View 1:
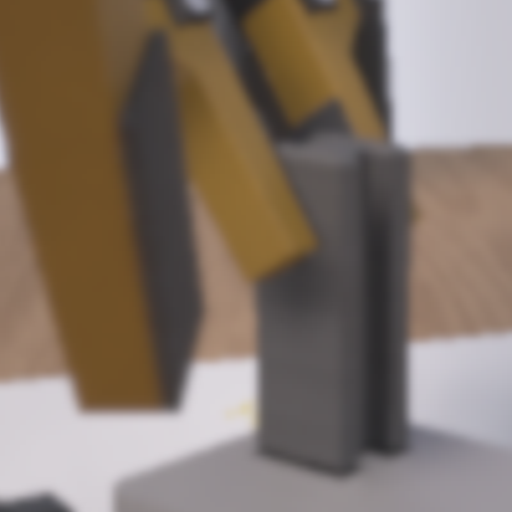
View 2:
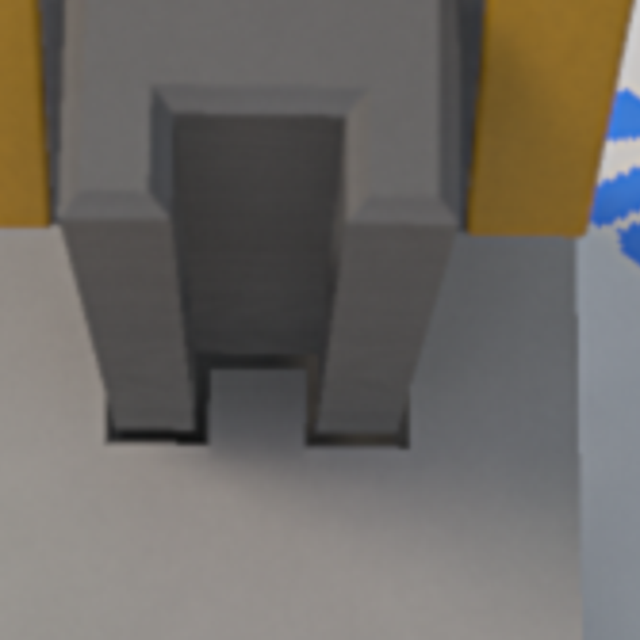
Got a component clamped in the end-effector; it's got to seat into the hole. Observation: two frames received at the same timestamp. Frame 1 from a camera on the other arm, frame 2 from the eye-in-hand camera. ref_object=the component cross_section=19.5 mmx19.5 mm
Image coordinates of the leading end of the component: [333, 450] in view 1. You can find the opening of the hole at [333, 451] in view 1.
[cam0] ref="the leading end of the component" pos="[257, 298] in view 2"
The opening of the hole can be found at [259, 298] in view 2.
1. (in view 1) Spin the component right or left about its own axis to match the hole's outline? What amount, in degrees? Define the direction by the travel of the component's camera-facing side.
0°
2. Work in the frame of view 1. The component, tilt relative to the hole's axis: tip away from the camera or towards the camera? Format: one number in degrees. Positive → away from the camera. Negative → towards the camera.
0
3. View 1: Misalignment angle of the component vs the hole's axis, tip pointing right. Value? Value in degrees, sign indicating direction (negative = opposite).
0
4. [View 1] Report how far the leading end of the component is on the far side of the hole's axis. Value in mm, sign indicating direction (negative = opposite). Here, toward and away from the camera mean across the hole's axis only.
-0.1
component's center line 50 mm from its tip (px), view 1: [332, 177]
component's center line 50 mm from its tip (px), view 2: [261, 63]
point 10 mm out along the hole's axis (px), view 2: [260, 263]
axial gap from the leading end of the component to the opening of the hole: 0.2 mm
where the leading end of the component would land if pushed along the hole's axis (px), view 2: [257, 299]
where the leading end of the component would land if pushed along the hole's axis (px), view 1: [333, 451]
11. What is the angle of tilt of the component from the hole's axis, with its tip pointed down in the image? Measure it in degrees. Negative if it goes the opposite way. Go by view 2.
0
